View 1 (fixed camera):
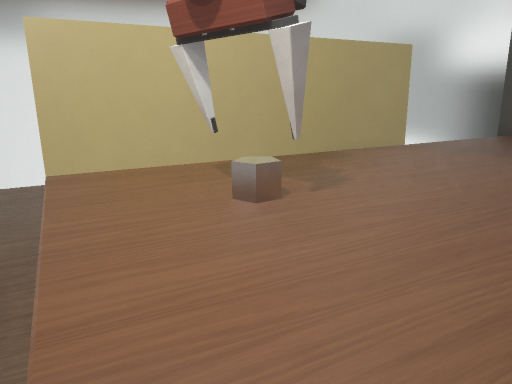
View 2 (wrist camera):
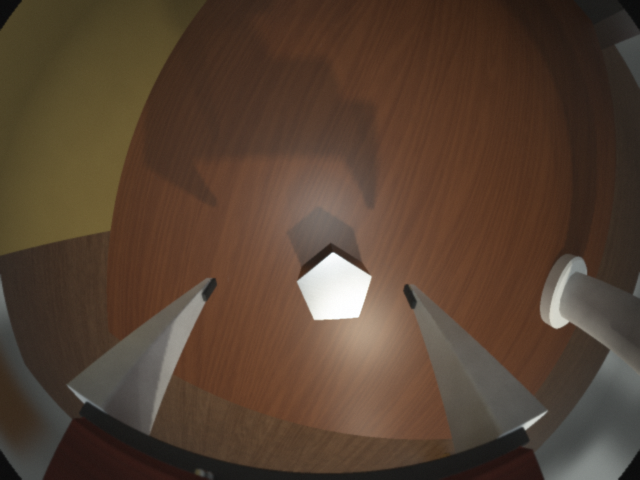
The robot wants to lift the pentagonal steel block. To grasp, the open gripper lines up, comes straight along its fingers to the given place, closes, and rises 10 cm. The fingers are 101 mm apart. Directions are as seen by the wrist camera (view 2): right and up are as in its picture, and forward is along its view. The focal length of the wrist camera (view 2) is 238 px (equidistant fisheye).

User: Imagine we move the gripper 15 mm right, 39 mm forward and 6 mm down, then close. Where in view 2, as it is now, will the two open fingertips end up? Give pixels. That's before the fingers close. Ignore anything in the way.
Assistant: (260, 281) and (404, 284)

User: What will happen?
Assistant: It's held firmly, and lifts cleanly.
